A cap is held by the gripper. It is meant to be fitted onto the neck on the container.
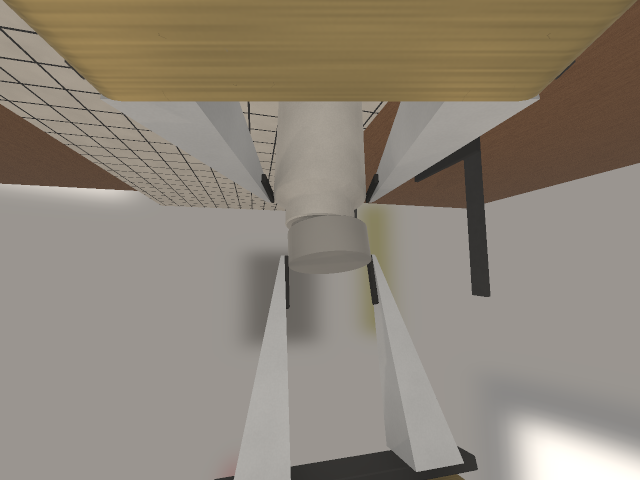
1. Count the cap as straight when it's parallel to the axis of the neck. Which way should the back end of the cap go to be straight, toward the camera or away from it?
Away from the camera, by 6°.
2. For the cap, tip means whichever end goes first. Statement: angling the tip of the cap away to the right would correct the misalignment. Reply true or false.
true
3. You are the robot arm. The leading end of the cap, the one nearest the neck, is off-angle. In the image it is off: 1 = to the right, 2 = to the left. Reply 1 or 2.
2
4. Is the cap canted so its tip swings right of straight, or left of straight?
Left
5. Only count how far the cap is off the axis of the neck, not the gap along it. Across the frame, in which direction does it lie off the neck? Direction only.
right
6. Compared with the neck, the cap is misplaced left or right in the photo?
Right
